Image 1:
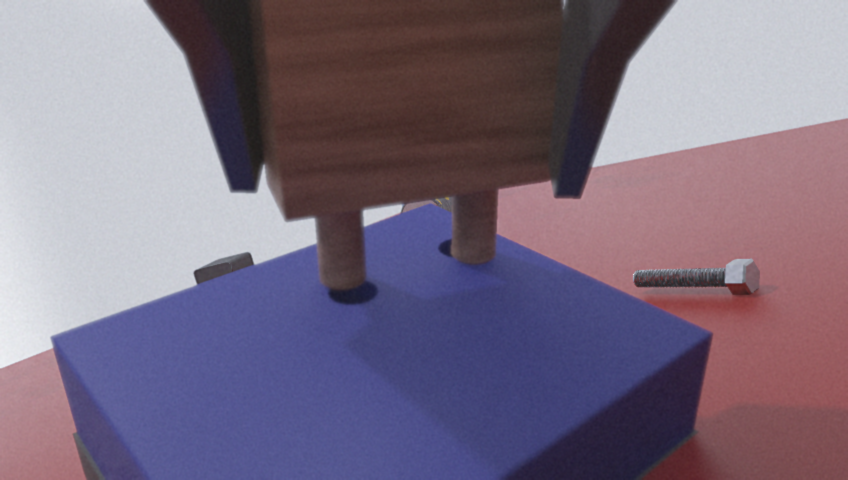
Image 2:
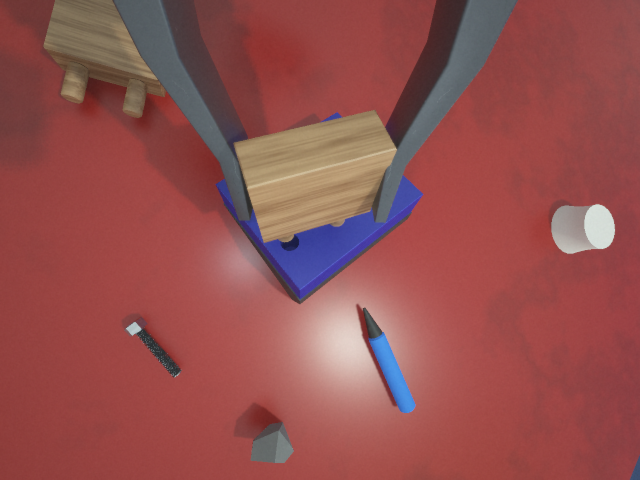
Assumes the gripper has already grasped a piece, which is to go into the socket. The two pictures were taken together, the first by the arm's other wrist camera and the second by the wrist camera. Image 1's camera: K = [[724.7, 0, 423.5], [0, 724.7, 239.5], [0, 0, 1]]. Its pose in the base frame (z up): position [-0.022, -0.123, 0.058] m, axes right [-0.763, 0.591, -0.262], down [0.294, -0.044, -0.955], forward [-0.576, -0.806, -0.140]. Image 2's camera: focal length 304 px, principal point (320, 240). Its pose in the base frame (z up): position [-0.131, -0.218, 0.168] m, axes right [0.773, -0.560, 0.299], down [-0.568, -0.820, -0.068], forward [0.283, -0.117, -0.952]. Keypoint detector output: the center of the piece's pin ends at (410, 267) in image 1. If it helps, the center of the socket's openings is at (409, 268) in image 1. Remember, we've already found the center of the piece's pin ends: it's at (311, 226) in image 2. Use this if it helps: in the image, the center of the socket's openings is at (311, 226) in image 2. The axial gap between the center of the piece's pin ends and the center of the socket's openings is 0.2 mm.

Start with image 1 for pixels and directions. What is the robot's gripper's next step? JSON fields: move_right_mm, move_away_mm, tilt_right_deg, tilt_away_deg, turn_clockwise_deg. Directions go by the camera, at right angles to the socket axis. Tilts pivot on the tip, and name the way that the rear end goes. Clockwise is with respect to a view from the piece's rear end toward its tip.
{"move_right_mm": -0.1, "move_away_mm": 0.0, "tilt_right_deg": 0, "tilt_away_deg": 0, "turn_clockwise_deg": -20}
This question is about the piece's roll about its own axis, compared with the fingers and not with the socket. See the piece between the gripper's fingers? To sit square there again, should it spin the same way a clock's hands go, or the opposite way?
It should spin the same way as a clock's hands, by 20°.
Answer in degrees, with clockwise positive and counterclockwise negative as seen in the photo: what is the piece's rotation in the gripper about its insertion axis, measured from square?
-20°
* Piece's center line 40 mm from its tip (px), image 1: (405, 35)
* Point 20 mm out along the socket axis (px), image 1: (407, 161)
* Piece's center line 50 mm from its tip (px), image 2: (315, 156)
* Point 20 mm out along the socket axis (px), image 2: (312, 205)
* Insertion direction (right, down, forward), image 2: [-0.06, 0.38, 0.92]
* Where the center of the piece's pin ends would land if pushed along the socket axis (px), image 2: (310, 226)
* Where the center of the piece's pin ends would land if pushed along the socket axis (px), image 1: (410, 268)
